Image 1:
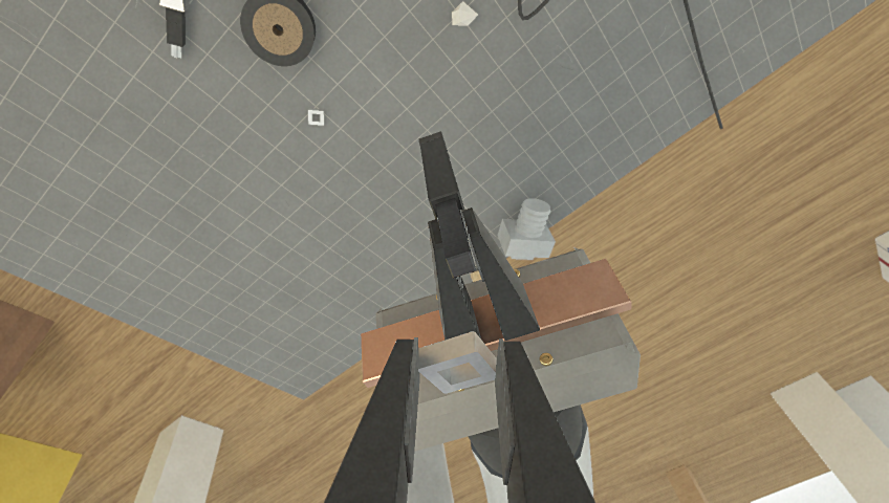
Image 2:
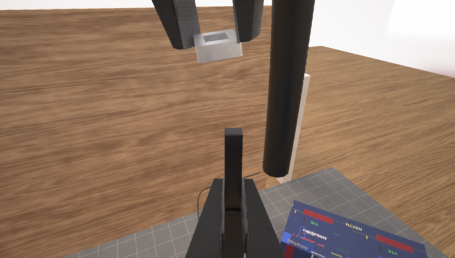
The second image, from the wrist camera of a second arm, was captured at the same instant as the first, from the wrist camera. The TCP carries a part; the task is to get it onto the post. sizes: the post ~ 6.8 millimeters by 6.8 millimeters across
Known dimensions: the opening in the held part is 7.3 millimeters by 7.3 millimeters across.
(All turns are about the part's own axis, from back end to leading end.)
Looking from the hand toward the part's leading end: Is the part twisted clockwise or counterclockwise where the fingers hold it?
counterclockwise
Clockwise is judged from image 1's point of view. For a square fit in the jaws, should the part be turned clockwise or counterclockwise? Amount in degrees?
clockwise, 25°
